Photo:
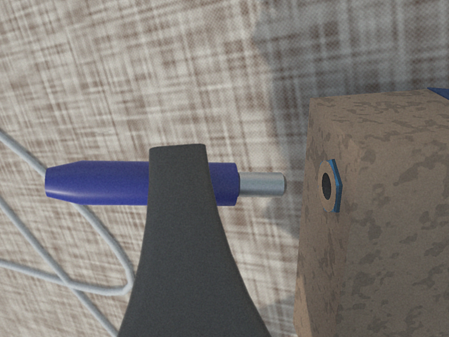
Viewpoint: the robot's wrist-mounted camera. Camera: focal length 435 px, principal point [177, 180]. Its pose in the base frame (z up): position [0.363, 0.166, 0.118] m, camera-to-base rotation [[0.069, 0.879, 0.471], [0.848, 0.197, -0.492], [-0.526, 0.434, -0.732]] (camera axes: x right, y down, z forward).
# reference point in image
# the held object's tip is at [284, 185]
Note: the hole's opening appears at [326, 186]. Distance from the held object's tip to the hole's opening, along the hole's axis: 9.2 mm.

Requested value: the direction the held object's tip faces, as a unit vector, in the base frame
[0.11, 0.81, -0.57]

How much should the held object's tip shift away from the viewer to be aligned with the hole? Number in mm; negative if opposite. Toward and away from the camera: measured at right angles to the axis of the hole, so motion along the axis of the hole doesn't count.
0.1

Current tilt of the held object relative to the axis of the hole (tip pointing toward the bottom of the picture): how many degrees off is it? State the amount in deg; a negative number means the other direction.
5

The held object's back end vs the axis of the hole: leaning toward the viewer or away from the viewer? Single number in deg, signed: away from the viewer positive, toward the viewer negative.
-5

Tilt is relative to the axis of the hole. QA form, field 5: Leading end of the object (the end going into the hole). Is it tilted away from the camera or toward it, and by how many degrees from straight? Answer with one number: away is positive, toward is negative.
5°

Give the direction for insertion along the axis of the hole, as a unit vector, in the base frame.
[0.00, 0.83, -0.55]

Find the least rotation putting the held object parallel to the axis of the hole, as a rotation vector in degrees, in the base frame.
[2, 4, 5]

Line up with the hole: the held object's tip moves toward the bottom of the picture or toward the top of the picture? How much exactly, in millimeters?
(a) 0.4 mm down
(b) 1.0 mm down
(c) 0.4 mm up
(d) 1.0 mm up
b

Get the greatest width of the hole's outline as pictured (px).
27 px

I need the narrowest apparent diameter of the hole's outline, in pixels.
9 px

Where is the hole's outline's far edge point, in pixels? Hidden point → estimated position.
[322, 186]

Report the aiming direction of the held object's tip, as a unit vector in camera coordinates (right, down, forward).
[1.00, 0.01, 0.07]

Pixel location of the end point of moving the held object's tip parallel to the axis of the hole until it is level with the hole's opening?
[326, 181]
